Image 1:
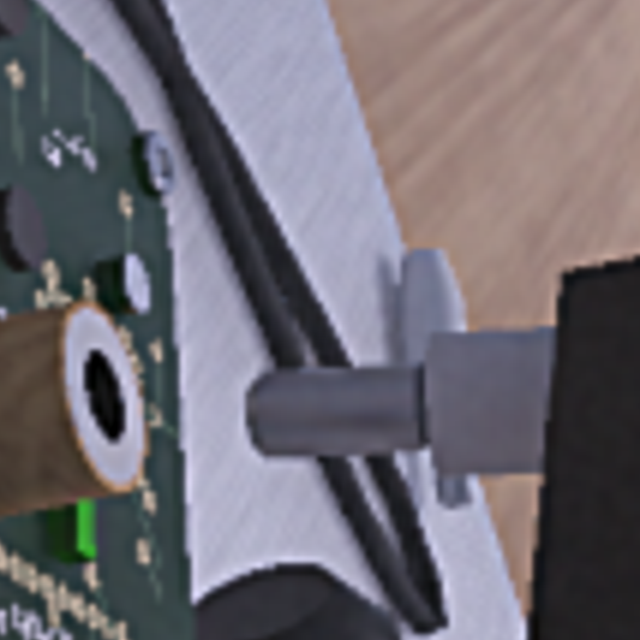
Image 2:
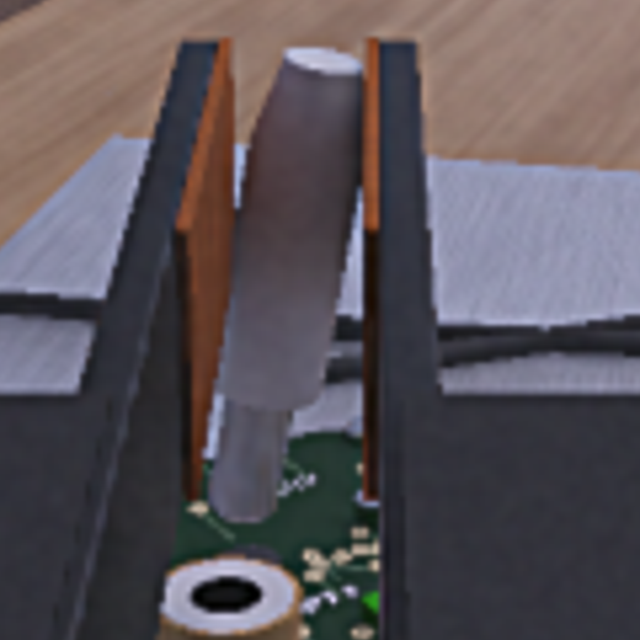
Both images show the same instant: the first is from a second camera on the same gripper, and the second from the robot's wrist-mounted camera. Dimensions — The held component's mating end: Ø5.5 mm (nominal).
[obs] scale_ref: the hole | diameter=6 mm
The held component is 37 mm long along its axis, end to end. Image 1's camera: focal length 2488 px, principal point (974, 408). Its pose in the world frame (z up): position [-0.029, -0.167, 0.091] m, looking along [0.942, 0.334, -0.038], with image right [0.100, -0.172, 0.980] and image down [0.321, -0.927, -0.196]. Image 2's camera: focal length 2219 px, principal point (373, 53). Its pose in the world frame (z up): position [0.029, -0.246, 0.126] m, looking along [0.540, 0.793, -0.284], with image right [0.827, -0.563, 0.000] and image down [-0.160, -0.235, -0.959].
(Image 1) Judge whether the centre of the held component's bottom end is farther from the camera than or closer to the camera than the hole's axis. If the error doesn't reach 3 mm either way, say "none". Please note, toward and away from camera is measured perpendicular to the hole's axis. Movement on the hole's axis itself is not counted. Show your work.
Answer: Image 1: tip at (252, 416), hole at (104, 396)
Image 2: tip at (239, 511), hole at (226, 595)
Let g be the gap along the axis, d the offset away from image 1's camera, and s the offset downward in image 1
s ≈ 3.0 mm
In image 1 it looks 8.0 mm out along the axis: 0.93 g + 0.36 d = 8.0
In image 2 it looks 1.2 mm across the axis (right is positive): 0.6 d + 0.8 s = 1.2
Solving: g = 9.4 mm, d = -2.0 mm
Final answer: none
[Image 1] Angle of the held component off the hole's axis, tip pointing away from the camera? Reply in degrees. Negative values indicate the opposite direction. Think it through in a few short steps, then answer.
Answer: If it were straight, the held component would be seen about 72° from end-on
It's seen about 79° from end-on
Its rear end leans 79 - 72 = 7° farther from the camera, so its tip points closer to the camera
Final answer: -7
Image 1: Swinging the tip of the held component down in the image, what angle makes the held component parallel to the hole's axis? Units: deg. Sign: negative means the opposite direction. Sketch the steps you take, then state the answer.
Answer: Tip at (252, 416)
10 mm back along its center line: (419, 407)
If it were straight, that would be at (412, 384)
The difference has a component of 23.8 px down in the image
At about 16.36 px/mm, that's 23.8 / 16.36 = 1.5 mm
Its rear end leans asin(1.5 / 10) = 9° that way, so its tip points up in the image
Final answer: +9
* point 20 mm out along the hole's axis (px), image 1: (420, 333)
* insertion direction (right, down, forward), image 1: [-0.98, 0.20, 0.04]
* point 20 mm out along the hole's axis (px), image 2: (221, 369)
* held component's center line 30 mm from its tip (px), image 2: (306, 154)
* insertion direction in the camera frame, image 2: [0.00, 0.96, 0.28]
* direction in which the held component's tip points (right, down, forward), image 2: [-0.18, 0.95, 0.26]
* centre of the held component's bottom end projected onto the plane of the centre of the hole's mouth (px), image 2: (241, 616)
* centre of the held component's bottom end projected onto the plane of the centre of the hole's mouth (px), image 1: (103, 446)
